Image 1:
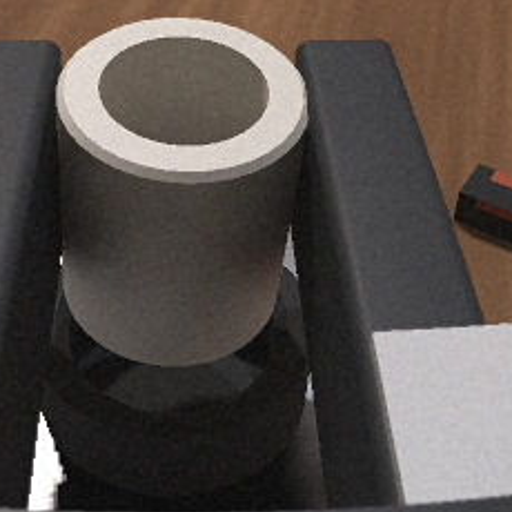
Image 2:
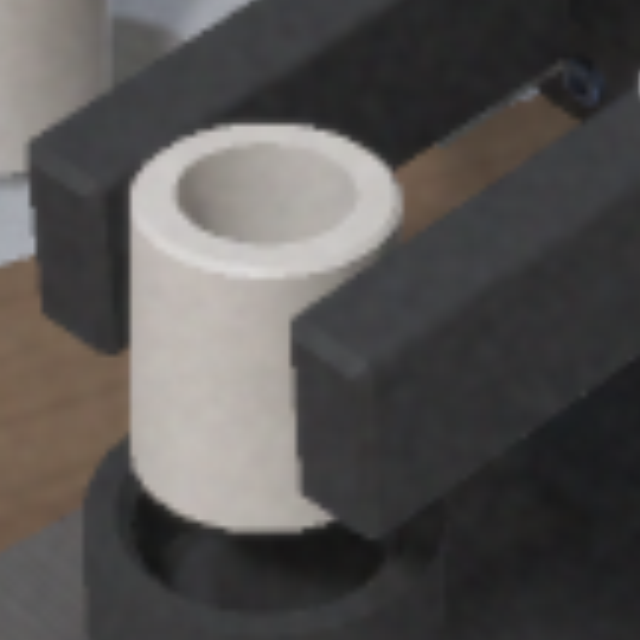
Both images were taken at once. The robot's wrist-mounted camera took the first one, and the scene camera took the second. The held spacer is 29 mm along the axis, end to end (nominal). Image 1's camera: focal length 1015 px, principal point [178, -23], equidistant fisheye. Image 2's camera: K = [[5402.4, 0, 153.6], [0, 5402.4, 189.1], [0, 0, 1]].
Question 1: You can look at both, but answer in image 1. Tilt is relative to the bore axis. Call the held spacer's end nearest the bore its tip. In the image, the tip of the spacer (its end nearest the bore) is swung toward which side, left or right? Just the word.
left
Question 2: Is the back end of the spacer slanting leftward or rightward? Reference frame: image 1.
It slants rightward.
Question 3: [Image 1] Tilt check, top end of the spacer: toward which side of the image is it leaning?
Right
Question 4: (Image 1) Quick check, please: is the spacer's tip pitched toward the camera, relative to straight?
No
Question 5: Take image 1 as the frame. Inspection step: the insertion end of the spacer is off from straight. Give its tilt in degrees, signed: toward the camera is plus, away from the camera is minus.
-4°
